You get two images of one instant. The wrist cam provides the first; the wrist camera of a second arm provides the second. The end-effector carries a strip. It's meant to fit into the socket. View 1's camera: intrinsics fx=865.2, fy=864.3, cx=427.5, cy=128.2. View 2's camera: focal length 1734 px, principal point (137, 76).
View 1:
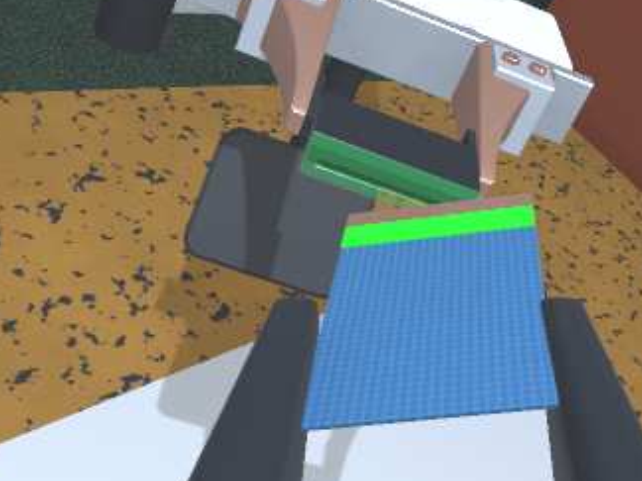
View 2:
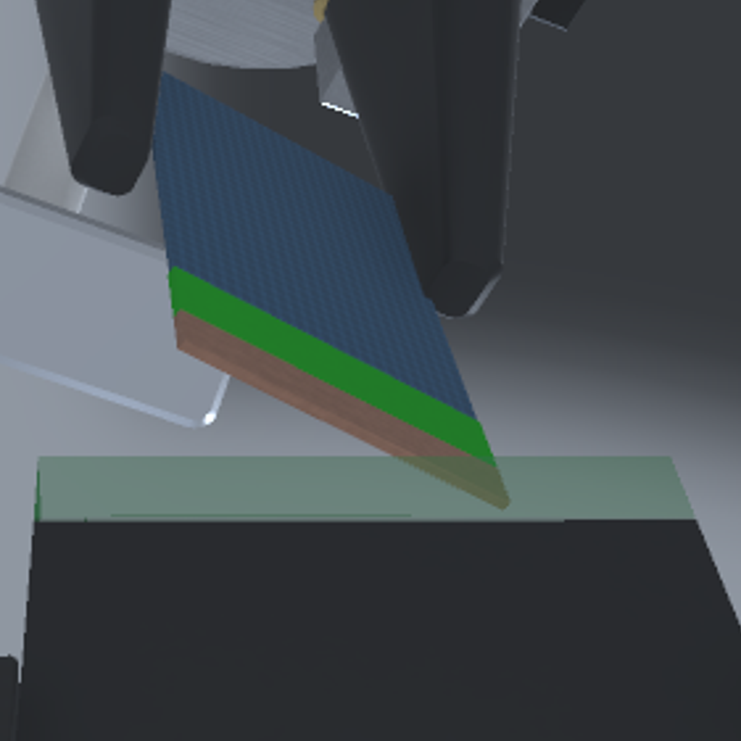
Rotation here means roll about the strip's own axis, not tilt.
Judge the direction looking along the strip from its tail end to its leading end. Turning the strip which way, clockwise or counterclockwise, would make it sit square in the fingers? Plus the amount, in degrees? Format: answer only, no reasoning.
clockwise, 9°
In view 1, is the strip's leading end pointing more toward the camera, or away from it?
away
